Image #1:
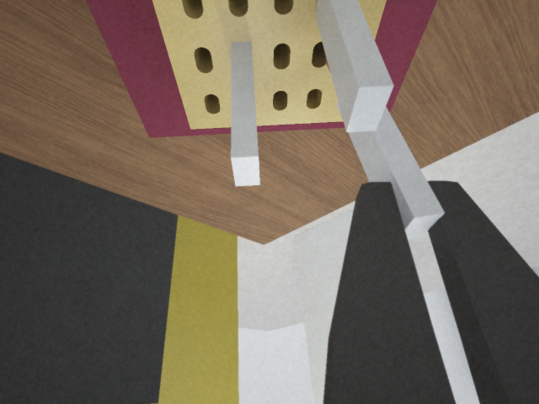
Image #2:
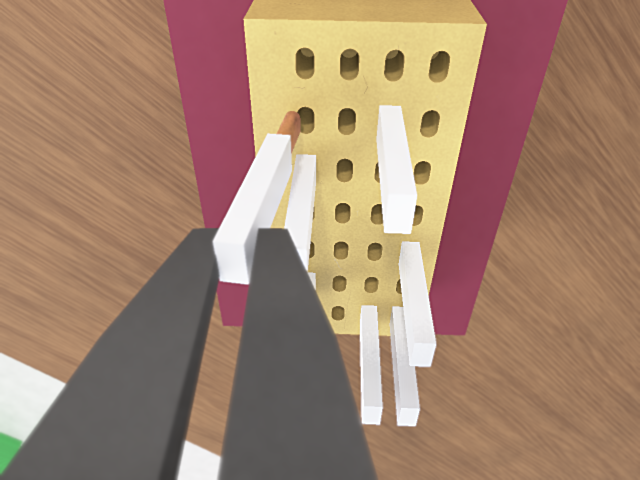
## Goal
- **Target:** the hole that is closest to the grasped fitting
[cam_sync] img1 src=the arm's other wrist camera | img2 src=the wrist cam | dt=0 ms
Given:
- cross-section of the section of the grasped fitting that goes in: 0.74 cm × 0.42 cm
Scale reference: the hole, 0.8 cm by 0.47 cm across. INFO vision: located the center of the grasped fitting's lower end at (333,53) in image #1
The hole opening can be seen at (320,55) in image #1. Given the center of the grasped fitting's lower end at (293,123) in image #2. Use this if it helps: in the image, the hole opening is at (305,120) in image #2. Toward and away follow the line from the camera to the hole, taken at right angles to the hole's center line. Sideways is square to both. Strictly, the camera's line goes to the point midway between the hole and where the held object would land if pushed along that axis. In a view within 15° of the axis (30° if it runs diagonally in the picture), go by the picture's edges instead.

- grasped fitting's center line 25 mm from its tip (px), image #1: (362,113)
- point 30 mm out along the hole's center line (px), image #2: (296,182)
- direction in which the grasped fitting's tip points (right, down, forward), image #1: [-0.17, -0.84, 0.52]
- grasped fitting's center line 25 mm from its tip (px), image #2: (271,172)

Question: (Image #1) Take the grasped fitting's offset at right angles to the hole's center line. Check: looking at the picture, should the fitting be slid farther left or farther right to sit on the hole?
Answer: Farther left
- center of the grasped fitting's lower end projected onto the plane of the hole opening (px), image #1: (332,52)
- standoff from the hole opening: 0.4 mm

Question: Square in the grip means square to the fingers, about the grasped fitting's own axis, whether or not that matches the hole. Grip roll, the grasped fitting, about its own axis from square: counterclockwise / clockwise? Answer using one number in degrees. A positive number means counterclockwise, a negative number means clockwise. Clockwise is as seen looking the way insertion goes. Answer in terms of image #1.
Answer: 0
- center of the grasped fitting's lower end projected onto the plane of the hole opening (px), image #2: (293,122)
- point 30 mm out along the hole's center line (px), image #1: (340,131)

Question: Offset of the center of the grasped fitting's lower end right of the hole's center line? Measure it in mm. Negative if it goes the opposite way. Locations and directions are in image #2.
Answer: -3.2

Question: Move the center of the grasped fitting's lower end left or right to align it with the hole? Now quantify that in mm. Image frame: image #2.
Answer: 3.2 mm right
